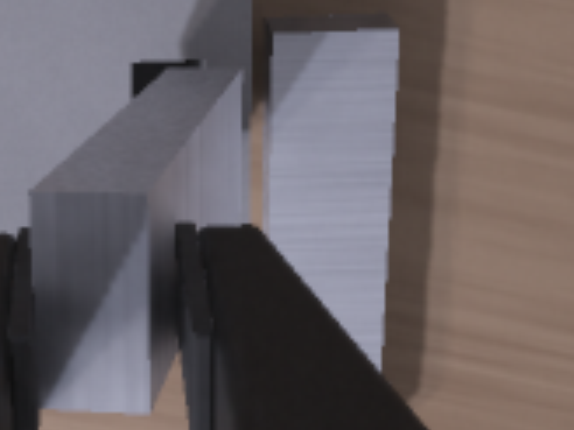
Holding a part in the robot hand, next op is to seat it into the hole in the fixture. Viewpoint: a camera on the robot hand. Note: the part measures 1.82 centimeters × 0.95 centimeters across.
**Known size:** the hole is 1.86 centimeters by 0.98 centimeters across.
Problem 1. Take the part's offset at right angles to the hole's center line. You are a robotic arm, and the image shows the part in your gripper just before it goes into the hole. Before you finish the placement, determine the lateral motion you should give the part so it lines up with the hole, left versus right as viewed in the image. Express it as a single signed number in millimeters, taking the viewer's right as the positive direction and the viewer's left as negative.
-4.3 mm

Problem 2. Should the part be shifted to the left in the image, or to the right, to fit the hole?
It should be shifted to the left.

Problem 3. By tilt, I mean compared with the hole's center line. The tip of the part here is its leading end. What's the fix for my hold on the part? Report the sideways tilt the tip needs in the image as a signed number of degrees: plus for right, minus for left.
-9°

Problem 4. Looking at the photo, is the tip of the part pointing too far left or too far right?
It's pointing too far right.

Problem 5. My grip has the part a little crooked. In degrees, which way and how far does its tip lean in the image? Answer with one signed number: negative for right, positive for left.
-9°

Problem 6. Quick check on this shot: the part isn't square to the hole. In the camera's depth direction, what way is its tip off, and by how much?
Away from the camera, 11°
